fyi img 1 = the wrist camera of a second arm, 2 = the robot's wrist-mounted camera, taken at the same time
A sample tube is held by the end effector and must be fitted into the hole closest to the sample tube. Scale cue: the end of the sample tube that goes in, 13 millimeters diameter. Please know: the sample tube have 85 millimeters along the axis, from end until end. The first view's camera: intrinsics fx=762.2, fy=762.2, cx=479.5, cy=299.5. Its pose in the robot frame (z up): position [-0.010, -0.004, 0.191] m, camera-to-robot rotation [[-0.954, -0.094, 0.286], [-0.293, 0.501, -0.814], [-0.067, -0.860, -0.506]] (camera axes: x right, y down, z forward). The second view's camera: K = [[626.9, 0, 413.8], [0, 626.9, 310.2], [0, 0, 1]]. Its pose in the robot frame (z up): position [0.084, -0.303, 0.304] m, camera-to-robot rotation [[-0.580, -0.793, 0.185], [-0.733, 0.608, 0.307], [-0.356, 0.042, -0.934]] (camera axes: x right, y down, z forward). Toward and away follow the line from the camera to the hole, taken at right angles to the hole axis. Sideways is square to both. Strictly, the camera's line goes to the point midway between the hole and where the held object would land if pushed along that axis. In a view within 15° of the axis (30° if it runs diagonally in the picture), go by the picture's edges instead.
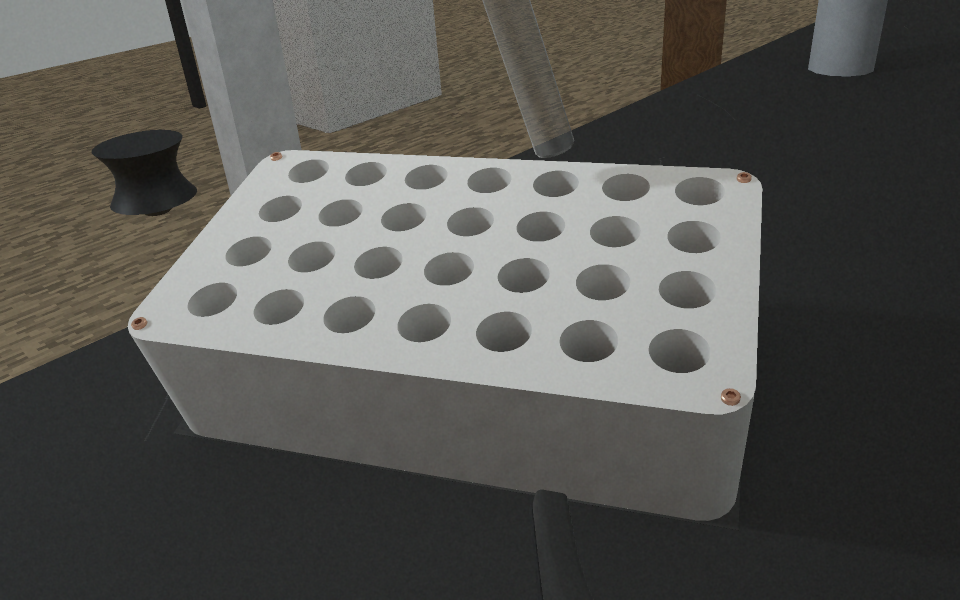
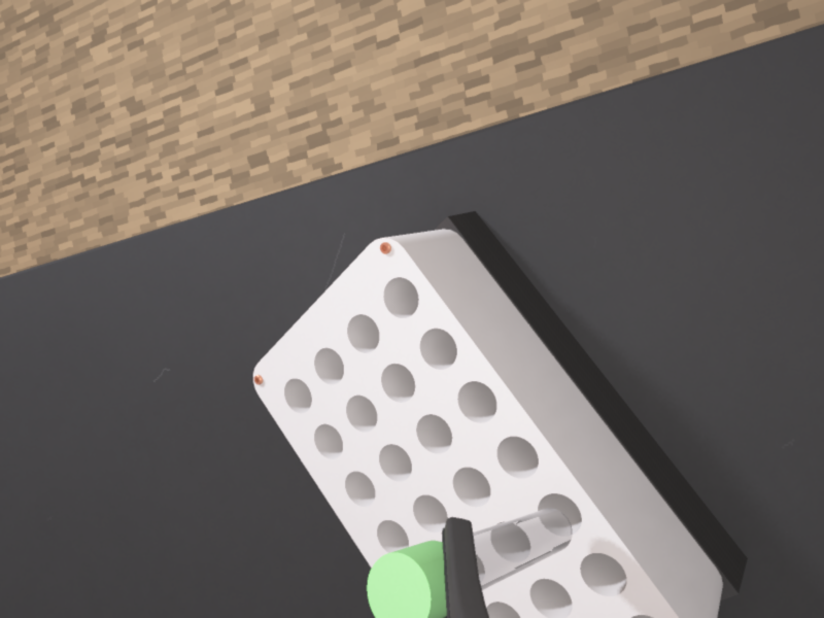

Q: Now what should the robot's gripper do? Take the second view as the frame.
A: Tilt the sample tube's rear end 12 degrees right and 14 degrees away from the camera, pivoting on its tip. Shift the sample tube 1.0 mm left and 2.0 mm away from the camera. Then slide it straight in.

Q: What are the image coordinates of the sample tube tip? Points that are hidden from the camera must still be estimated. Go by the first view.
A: (555, 149)

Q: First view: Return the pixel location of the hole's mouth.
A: (555, 183)

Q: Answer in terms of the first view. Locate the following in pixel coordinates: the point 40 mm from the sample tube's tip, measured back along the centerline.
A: (514, 26)

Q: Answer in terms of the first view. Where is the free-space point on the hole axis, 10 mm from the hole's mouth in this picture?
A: (553, 157)

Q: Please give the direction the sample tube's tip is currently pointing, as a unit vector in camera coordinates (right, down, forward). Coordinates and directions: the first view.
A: [0.35, 0.82, 0.46]

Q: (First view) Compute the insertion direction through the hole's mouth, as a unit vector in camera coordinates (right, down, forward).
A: [0.13, 0.73, 0.67]

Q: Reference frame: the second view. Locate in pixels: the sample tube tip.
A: (553, 529)

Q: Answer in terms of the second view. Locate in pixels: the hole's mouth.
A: (559, 514)

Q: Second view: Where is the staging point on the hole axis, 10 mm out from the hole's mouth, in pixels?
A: (549, 529)

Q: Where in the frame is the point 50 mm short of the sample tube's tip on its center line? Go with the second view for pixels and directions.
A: (478, 559)

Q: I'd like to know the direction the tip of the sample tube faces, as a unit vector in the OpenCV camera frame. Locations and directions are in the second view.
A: [0.55, 0.14, 0.82]

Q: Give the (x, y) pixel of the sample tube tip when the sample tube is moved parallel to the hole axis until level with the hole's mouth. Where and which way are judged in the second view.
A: (564, 512)

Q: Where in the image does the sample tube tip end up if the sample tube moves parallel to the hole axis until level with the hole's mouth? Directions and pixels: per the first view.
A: (557, 179)

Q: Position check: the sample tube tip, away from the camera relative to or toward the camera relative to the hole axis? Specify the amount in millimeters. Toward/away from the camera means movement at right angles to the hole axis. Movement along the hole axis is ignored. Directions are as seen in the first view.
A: Away, 2.1 mm

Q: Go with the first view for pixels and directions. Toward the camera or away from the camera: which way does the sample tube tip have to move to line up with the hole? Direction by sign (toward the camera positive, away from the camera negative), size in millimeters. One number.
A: 2.1
